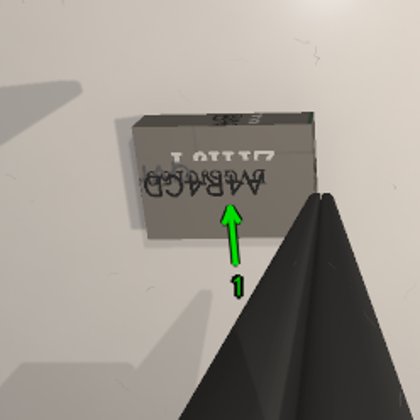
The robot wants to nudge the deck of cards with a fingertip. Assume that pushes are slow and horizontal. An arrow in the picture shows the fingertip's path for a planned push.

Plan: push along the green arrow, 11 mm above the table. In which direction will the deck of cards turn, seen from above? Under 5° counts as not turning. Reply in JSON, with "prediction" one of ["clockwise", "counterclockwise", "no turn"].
{"prediction": "no turn"}
